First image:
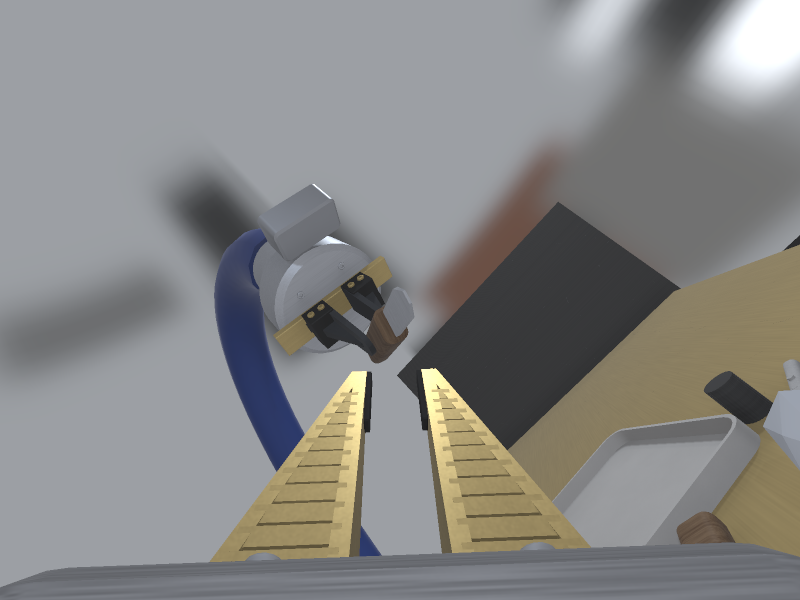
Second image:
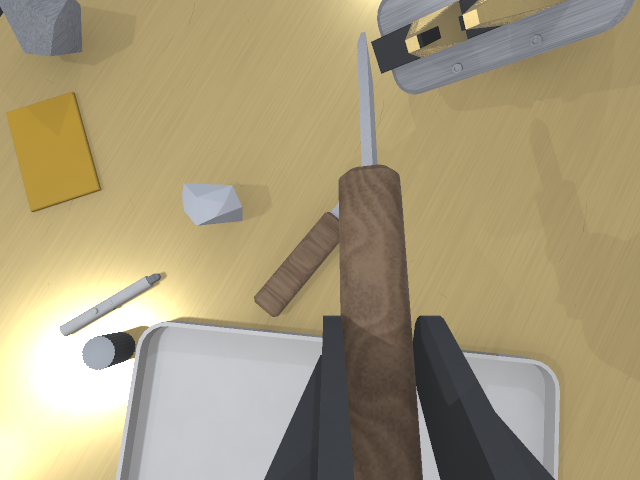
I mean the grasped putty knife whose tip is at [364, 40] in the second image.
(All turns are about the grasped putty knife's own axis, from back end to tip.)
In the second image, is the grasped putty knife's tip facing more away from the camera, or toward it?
away

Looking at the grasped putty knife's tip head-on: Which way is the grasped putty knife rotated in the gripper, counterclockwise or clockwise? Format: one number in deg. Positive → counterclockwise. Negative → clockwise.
-13
